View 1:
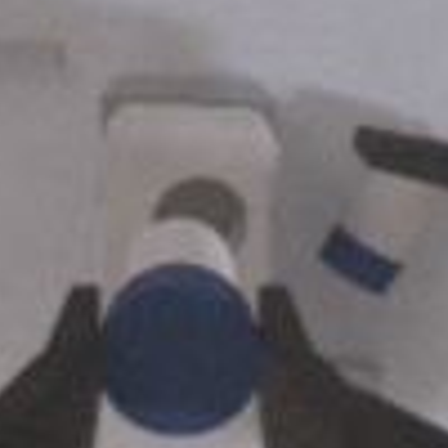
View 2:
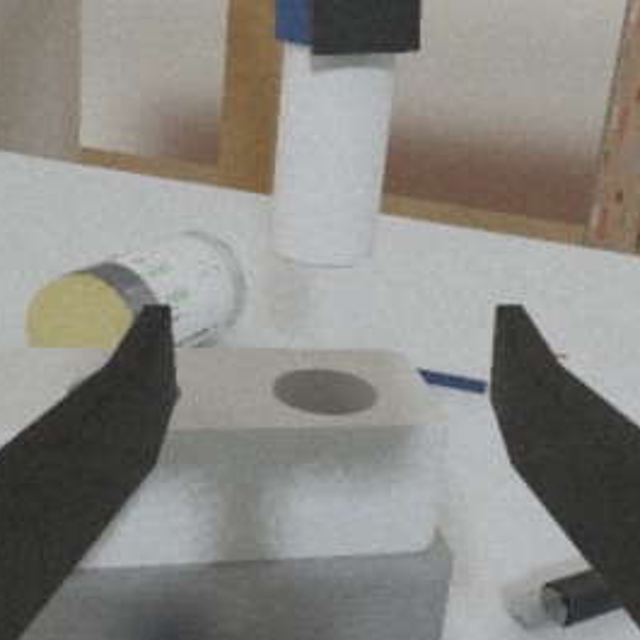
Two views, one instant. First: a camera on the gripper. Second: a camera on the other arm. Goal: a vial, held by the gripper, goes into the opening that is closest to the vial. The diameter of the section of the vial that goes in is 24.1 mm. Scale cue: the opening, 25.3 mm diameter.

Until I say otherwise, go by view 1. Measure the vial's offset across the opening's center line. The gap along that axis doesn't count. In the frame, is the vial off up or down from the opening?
down

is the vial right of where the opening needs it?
no
